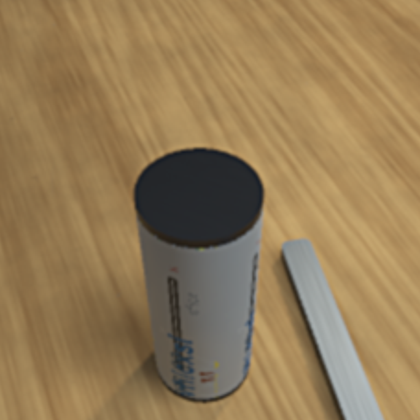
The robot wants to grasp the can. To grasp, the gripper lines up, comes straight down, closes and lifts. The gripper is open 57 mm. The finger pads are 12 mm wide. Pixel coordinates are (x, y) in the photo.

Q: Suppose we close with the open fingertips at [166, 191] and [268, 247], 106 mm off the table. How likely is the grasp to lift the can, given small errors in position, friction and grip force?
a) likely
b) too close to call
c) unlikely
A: a
